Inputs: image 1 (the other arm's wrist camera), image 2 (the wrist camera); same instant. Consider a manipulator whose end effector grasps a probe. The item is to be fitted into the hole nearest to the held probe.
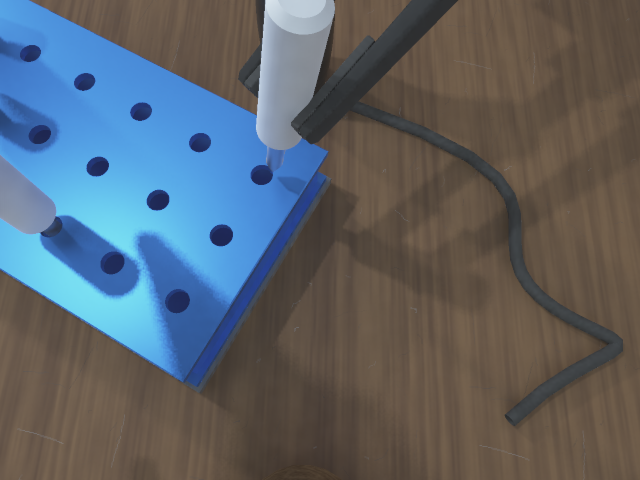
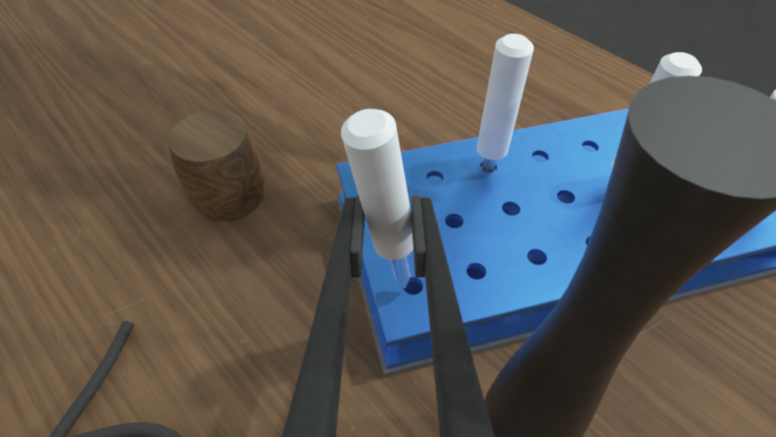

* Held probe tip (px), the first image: (272, 171)
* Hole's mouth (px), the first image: (261, 174)
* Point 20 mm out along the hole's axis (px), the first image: (255, 144)
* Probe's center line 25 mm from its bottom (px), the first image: (278, 136)
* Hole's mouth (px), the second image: (412, 285)
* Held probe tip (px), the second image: (405, 287)
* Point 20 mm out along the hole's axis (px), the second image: (415, 254)
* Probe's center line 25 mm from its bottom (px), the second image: (396, 250)
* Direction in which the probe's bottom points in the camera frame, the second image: [0.14, 0.57, 0.81]
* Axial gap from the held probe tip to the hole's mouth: 3.4 mm
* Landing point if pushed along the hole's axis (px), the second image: (404, 291)
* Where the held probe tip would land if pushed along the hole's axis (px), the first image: (273, 175)
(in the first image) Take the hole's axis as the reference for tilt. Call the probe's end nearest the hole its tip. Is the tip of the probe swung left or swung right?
It's swung left.
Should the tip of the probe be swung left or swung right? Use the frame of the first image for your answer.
It should be swung right.
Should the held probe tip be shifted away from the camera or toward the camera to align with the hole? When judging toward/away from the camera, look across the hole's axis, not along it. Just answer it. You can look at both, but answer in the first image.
Away
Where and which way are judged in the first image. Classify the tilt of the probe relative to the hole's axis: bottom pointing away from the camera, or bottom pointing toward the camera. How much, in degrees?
Away, 5°
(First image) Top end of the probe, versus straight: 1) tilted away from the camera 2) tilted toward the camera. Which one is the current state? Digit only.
2
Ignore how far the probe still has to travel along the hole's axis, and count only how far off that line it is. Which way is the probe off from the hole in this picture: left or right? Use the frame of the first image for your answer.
right
